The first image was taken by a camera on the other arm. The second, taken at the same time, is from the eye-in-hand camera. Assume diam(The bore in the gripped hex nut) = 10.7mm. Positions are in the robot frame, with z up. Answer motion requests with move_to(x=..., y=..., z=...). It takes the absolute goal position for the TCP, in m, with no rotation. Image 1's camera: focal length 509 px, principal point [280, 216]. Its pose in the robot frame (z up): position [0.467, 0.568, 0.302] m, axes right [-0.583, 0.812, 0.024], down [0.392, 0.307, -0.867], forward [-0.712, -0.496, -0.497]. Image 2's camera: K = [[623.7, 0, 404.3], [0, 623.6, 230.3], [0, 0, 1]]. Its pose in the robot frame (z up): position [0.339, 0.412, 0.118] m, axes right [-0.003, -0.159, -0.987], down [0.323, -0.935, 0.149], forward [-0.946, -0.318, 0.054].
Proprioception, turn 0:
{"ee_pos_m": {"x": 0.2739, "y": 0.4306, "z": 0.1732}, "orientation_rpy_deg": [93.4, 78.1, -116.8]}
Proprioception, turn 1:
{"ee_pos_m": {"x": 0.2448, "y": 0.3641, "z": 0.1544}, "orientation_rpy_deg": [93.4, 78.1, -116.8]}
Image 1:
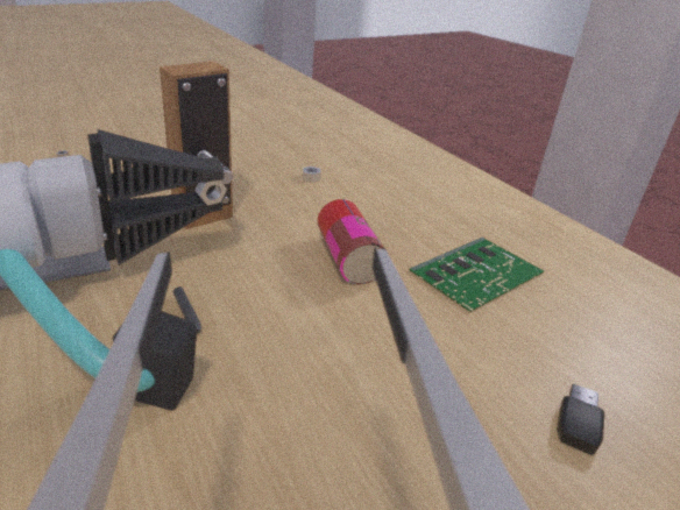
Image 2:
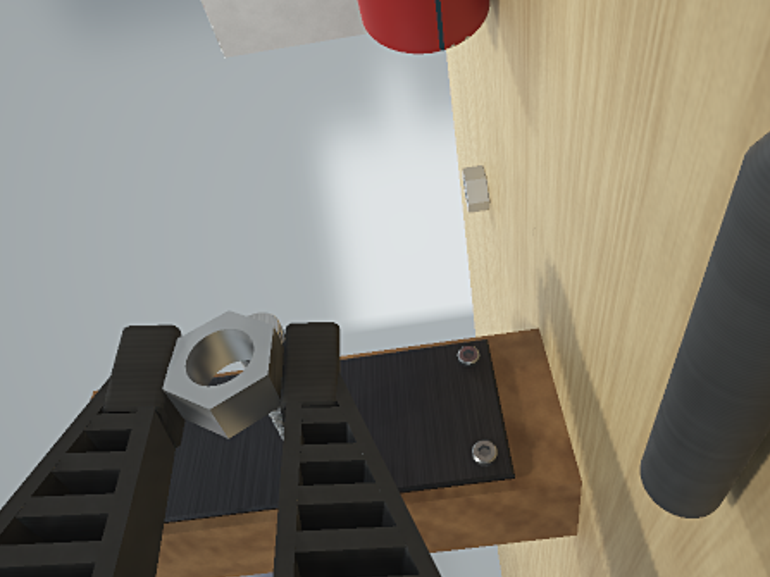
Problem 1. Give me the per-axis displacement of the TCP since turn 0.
{"x": -0.0291, "y": -0.0665, "z": -0.0188}
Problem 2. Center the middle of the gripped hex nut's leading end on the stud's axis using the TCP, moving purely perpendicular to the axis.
move_to(x=0.2300, y=0.3705, z=0.1553)
